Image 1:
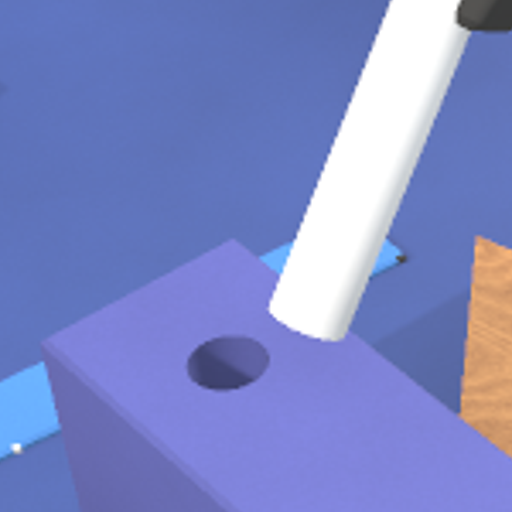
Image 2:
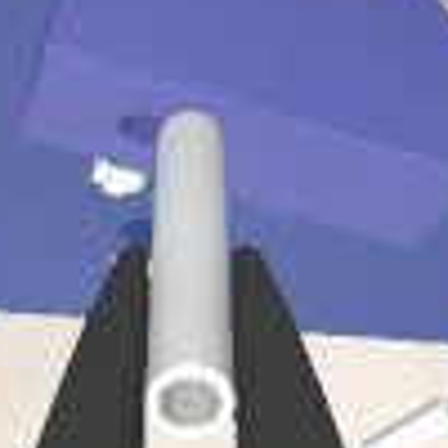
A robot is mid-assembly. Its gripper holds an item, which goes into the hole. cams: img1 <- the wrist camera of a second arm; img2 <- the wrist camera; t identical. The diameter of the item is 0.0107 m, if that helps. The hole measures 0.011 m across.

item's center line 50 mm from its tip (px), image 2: [190, 310]
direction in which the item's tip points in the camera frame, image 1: [-0.39, 0.87, 0.29]
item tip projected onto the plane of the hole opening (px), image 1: [311, 350]
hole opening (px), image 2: [149, 130]
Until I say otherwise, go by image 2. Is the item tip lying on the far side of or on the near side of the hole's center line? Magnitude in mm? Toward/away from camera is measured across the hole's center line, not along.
near side, 8.5 mm
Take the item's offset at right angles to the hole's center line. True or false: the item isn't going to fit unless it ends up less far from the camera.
False
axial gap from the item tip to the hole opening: 5.1 mm
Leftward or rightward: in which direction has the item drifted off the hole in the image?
Rightward
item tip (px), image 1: [306, 321]
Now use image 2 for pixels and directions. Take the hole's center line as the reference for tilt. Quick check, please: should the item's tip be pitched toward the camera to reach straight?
Yes
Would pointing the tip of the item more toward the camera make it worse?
No
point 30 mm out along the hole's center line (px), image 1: [195, 183]
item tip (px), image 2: [190, 141]
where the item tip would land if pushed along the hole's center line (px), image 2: [195, 114]
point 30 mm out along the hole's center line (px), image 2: [115, 287]
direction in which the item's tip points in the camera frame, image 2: [0.00, -0.46, 0.89]
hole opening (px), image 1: [227, 362]
